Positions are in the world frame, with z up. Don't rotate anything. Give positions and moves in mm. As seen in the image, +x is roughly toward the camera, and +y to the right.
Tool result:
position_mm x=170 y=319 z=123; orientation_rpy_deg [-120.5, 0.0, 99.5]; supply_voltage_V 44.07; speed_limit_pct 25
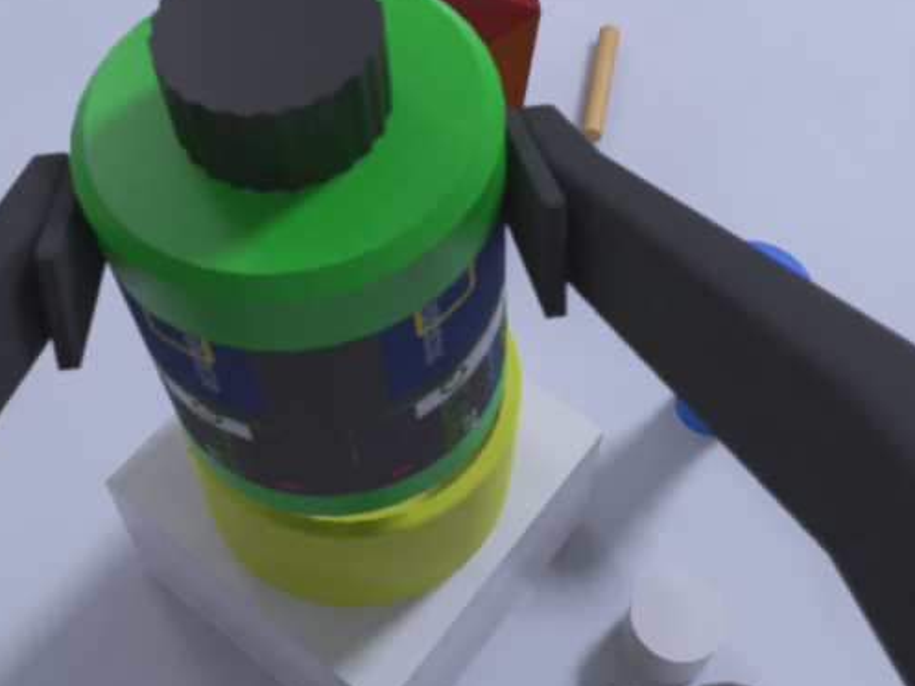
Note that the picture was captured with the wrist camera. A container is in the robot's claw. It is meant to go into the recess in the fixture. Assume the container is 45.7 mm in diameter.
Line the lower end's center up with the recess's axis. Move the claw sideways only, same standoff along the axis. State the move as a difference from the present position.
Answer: x=-8 y=0 z=0
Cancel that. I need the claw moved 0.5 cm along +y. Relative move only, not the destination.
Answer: x=0 y=5 z=0
